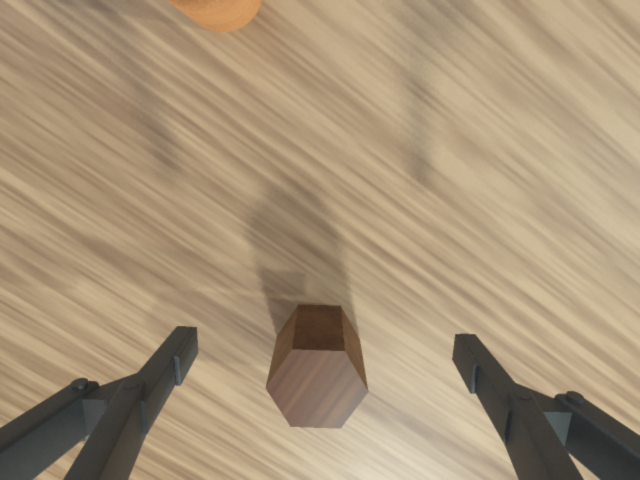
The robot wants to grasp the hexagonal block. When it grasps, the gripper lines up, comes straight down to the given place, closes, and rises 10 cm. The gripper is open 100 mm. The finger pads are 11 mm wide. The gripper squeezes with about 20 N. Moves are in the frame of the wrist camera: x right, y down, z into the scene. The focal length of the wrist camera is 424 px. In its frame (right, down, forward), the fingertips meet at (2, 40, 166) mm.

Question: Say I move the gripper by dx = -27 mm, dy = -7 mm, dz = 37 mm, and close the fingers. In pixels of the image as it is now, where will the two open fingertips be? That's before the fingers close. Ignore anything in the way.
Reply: (164, 307) and (372, 312)

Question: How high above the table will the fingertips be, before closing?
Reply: 7 mm

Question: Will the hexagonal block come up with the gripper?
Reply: No

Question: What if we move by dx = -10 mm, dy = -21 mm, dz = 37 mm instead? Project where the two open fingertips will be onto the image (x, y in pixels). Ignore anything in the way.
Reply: (199, 277) and (408, 282)

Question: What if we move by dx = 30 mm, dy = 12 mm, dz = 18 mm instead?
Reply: (278, 356) and (508, 363)

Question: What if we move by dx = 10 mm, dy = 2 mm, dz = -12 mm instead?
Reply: (215, 354) and (490, 361)

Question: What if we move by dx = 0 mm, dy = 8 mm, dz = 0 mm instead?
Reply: (198, 359) and (453, 366)
